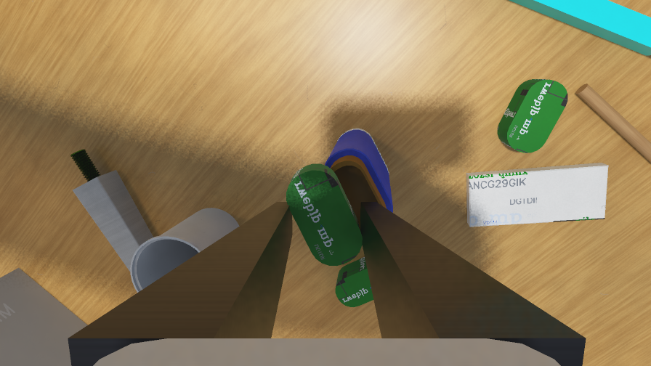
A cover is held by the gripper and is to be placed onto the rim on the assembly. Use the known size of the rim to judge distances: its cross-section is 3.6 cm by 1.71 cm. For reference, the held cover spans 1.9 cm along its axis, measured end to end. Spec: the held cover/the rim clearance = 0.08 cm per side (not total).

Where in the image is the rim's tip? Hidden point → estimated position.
(357, 199)
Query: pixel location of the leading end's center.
(324, 207)
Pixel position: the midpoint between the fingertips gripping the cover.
(326, 218)
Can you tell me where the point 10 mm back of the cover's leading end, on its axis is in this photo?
(324, 213)
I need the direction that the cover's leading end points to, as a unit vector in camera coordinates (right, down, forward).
[0.00, -0.19, 0.98]
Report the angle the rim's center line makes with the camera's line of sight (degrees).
17
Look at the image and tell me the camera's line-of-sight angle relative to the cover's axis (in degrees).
14
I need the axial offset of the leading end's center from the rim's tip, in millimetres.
1.8
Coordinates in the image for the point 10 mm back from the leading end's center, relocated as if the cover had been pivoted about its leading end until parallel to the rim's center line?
(321, 214)
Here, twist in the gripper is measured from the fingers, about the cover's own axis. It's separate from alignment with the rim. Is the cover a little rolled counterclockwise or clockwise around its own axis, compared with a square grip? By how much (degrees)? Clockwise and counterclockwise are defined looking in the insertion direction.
25° counterclockwise
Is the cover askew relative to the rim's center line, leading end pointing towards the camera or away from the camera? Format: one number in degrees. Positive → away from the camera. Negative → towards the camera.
6
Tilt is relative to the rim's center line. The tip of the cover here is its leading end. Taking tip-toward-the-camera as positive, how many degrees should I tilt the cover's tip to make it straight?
6 degrees
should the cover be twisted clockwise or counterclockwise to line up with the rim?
counterclockwise
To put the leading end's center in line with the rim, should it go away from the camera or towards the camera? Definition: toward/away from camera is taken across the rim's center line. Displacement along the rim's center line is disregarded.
Towards
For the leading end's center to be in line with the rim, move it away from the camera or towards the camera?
Towards
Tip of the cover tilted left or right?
Left
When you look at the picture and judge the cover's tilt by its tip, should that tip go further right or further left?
The tip should go further right.
